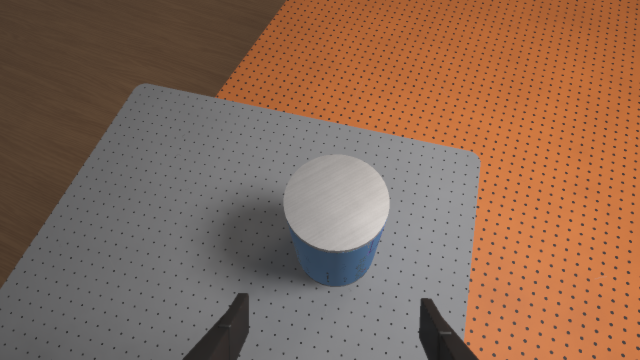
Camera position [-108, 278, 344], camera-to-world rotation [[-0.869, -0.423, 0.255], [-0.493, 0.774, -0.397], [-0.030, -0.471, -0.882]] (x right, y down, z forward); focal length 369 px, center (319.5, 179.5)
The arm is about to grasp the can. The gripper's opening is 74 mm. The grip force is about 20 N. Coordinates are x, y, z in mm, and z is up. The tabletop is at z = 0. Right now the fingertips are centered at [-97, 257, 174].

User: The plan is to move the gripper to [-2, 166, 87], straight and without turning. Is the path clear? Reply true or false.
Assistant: false

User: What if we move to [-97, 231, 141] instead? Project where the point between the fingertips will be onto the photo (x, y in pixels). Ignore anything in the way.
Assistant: [356, 280]

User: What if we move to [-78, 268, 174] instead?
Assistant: [282, 315]
